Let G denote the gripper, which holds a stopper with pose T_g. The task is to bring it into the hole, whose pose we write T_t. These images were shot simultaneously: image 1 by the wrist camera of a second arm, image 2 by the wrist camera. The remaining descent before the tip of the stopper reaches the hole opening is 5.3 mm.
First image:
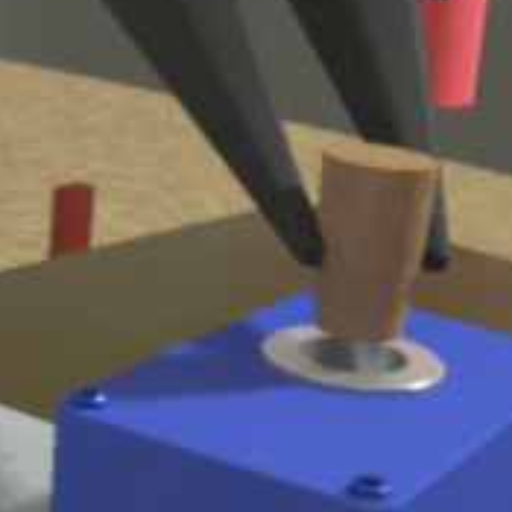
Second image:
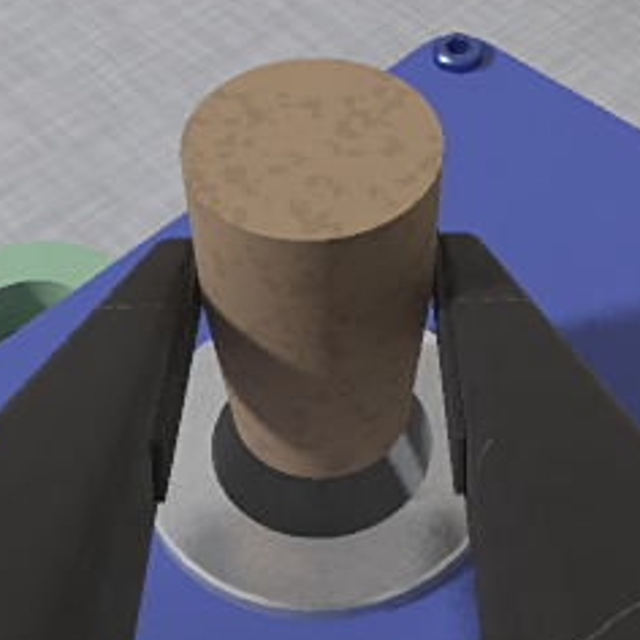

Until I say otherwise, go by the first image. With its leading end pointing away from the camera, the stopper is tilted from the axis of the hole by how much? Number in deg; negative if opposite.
0
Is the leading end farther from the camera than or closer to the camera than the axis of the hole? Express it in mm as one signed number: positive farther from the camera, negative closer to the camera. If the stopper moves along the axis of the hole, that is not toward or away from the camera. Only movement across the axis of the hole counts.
-0.3
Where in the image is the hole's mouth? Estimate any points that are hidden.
(354, 354)
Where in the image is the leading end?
(357, 328)
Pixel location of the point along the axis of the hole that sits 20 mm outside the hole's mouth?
(367, 253)
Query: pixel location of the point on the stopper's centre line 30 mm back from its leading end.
(378, 173)
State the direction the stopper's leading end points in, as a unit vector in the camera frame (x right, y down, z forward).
[-0.10, 0.89, 0.44]
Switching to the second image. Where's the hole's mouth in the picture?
(322, 441)
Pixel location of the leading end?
(321, 403)
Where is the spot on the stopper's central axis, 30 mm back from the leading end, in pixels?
(313, 172)
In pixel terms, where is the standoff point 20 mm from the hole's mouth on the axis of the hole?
(316, 300)
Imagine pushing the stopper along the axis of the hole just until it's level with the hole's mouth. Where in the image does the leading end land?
(323, 438)
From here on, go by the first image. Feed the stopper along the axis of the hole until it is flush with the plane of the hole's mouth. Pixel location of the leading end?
(354, 355)
